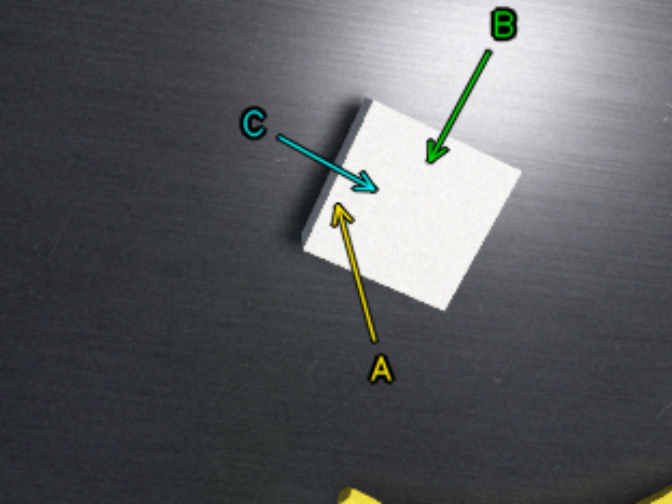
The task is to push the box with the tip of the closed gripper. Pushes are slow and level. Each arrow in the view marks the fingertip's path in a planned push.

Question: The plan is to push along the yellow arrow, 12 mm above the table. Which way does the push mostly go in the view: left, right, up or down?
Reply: up

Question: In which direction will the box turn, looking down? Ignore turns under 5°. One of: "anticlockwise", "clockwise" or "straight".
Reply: clockwise
